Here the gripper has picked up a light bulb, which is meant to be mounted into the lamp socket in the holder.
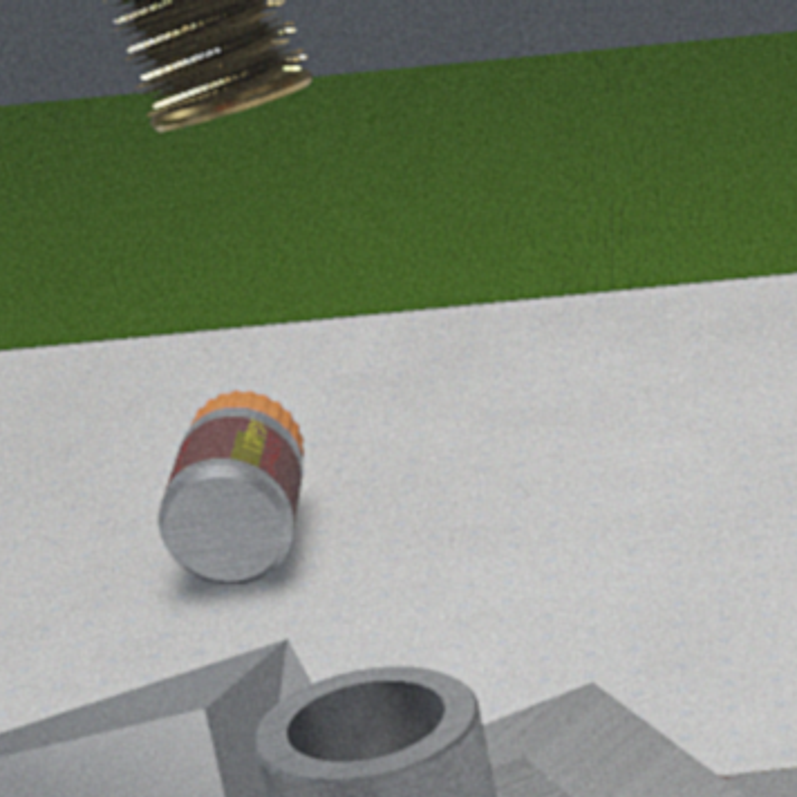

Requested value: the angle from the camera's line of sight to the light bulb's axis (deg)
86°
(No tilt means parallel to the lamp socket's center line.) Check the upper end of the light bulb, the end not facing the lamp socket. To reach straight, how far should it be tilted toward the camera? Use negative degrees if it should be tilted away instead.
8°
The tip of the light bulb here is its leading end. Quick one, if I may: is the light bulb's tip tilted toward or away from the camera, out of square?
Toward
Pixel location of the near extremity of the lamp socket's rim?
[374, 758]
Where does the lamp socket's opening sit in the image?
[366, 719]
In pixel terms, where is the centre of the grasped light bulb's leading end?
[234, 105]
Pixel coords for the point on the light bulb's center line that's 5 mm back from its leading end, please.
[209, 41]
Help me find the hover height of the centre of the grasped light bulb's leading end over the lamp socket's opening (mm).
57.4 mm
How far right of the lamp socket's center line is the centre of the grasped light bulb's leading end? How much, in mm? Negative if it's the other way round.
0.7
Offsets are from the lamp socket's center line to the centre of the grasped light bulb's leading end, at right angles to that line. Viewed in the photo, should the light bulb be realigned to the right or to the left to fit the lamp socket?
Left
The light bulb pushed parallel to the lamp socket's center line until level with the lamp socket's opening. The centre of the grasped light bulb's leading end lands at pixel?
[372, 715]
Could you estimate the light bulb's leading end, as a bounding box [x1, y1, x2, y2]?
[154, 79, 314, 132]
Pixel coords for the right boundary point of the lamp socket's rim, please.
[444, 703]
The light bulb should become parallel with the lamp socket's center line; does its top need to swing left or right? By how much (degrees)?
right, 9°
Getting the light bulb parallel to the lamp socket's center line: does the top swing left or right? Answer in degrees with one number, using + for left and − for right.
-9
